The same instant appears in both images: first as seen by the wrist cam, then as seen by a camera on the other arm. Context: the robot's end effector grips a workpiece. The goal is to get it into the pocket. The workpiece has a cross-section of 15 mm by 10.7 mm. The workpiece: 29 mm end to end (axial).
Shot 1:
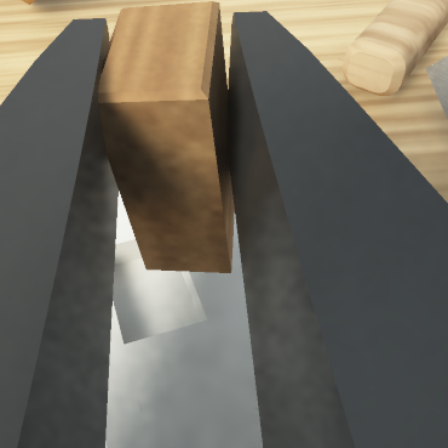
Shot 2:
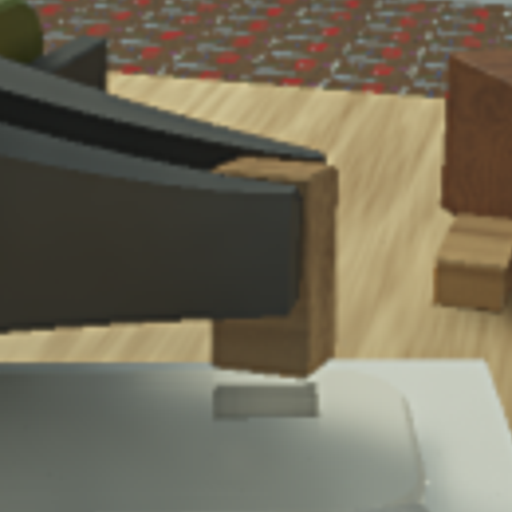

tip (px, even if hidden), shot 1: (194, 224)
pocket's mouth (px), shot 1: (150, 281)
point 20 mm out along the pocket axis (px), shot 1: (140, 186)
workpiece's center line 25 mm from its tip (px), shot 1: (165, 79)
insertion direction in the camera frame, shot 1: [0.05, 0.74, 0.68]
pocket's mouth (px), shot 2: (266, 400)
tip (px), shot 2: (273, 364)
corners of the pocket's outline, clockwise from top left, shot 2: (213, 383), (316, 382), (320, 417), (212, 418)
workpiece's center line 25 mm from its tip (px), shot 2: (274, 196)
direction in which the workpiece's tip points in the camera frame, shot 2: [-0.03, 0.98, 0.20]
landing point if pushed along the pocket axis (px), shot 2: (272, 421)
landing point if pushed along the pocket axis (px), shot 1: (194, 264)
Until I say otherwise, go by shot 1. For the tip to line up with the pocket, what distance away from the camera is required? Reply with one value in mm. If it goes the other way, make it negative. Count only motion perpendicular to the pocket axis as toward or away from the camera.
-3
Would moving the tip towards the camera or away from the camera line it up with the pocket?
towards
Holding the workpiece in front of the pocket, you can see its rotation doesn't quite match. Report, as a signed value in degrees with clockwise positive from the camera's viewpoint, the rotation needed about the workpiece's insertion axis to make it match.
-25 degrees
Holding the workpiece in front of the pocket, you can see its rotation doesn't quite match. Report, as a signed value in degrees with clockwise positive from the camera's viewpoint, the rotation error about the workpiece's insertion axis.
+25 degrees
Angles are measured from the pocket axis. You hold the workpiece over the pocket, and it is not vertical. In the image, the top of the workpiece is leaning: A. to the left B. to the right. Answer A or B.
A
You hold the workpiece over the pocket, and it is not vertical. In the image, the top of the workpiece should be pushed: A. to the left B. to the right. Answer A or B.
B
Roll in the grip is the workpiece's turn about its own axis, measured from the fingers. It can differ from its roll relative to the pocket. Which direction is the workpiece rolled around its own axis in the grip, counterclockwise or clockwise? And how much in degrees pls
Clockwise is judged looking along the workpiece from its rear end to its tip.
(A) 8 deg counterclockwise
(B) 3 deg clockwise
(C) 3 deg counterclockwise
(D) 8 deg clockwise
D
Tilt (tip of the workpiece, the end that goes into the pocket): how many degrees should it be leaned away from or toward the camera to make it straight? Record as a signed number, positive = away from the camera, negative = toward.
-3°
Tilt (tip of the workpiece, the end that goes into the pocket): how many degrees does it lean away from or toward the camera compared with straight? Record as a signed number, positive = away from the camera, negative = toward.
3°
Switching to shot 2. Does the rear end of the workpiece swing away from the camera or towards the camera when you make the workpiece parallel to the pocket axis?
towards
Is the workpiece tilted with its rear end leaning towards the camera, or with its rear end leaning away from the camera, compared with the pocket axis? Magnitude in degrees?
away, 7 deg
